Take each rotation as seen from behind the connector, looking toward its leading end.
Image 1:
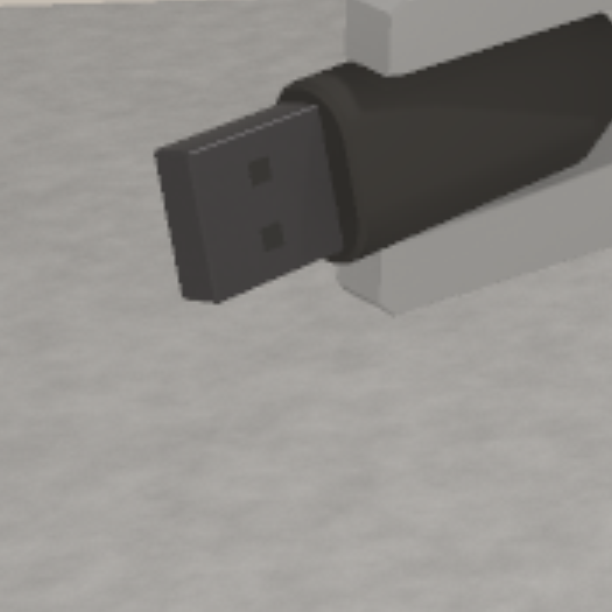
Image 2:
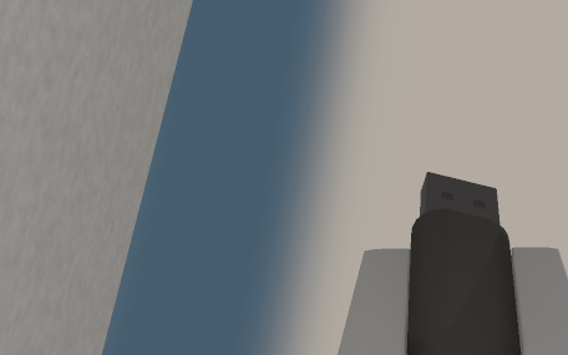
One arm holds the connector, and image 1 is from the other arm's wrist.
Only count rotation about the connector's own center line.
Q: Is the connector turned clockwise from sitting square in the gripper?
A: yes

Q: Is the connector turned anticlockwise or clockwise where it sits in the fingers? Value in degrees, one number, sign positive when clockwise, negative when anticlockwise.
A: 18
